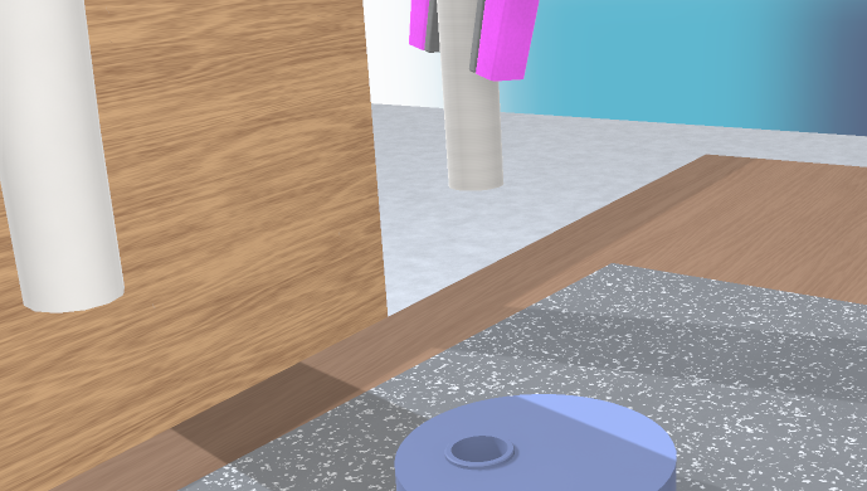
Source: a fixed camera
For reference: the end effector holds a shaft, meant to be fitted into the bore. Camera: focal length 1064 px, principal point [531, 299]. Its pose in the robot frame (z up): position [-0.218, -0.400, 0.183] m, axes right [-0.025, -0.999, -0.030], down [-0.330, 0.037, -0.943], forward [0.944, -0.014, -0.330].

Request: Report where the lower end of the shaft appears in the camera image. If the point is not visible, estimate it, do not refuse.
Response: [476, 184]
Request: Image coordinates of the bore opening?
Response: [479, 448]
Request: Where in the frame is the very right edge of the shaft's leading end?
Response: [503, 183]
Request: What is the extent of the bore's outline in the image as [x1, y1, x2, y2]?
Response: [451, 435, 507, 462]
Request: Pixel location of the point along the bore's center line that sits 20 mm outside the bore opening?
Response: [476, 391]
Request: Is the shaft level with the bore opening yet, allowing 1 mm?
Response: no
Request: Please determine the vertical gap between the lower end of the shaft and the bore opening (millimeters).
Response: 86.3
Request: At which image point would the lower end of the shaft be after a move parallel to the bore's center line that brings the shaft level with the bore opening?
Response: [489, 453]
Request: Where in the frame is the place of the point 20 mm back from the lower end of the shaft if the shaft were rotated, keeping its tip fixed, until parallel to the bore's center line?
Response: [472, 115]
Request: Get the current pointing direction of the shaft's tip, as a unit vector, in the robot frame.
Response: [-0.01, -0.01, -1.00]
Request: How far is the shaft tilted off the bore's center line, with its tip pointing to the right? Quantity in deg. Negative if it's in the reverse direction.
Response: 0
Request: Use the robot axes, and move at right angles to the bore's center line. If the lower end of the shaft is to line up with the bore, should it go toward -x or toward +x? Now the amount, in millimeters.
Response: 3.6 mm +x
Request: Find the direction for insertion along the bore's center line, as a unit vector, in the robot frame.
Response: [0.00, 0.00, -1.00]
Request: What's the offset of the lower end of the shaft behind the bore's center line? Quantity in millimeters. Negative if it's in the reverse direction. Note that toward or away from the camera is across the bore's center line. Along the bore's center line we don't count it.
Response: -3.8
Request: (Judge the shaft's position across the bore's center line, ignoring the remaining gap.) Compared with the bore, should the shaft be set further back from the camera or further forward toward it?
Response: Further back
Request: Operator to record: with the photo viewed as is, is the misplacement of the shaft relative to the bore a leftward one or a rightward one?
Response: Rightward
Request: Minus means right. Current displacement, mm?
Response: -3.0 mm
